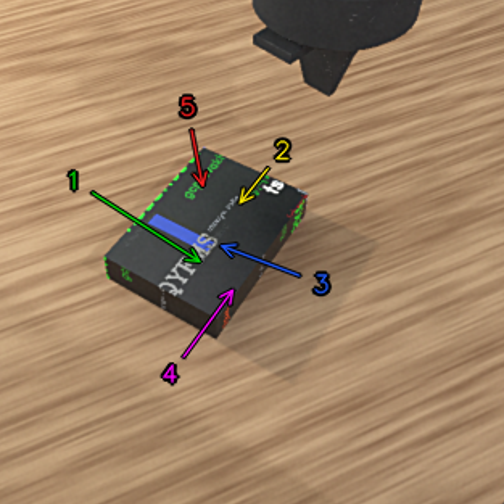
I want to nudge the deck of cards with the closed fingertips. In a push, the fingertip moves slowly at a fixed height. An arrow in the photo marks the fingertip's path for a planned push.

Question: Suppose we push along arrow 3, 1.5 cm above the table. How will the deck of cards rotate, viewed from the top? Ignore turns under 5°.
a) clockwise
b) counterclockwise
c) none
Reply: a

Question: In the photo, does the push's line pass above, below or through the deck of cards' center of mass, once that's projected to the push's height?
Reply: Below it

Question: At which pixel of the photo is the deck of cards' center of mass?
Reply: [209, 235]

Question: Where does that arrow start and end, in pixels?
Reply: From [299, 275] to [222, 246]
